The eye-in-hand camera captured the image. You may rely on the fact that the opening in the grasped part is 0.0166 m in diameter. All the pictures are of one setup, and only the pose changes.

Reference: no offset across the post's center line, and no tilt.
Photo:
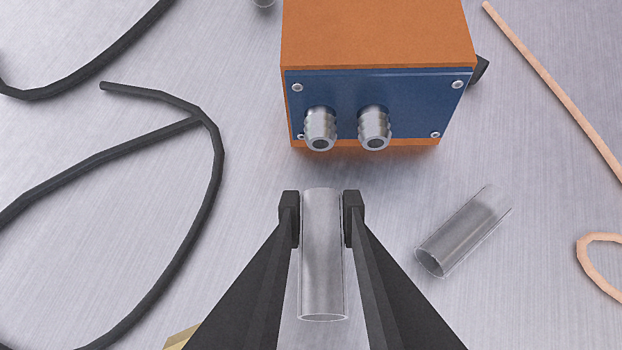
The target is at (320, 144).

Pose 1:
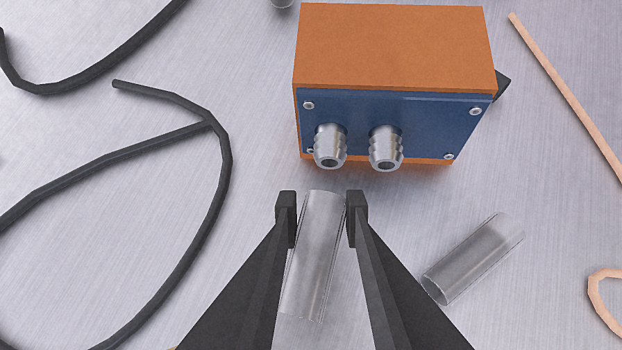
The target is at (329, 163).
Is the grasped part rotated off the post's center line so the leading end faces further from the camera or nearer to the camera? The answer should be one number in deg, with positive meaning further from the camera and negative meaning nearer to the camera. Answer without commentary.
-5
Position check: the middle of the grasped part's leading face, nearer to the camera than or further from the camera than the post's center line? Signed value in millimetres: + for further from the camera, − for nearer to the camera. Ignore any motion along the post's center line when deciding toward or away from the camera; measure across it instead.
-1.8
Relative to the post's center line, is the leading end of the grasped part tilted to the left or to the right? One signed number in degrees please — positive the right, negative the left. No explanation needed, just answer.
+10

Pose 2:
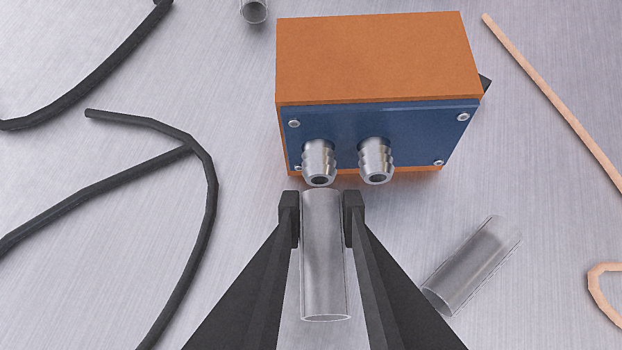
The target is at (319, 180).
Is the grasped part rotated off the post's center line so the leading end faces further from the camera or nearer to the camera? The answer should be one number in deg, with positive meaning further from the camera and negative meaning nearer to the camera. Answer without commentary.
0
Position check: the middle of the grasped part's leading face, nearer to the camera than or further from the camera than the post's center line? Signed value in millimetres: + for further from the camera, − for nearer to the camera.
0.0
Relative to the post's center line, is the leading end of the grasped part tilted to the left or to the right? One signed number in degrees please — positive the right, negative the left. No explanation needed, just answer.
0

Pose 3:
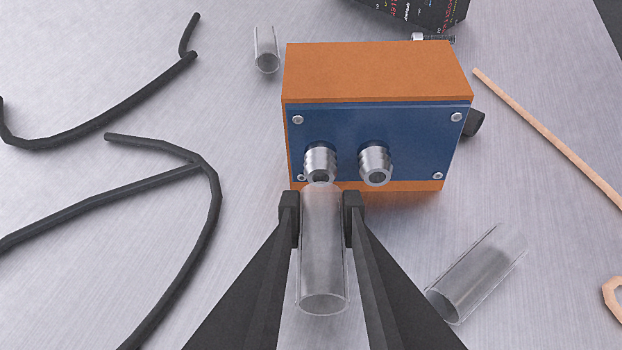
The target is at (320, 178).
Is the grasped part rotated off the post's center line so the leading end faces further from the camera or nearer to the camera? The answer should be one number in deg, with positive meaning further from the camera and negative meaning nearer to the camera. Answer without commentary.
0
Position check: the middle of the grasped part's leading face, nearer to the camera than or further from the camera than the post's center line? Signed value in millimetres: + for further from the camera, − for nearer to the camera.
0.0
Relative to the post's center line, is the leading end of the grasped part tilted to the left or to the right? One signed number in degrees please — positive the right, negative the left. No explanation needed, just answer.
0

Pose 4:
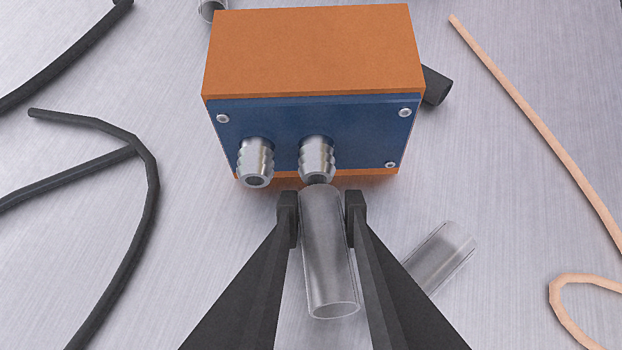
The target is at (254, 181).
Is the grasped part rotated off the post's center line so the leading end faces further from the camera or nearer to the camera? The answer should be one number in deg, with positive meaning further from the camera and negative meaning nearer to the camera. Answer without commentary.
+7
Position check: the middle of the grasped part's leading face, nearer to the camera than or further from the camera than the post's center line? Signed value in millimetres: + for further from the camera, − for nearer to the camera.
+10.1
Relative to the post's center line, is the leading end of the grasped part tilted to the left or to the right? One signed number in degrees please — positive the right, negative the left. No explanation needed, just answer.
-5
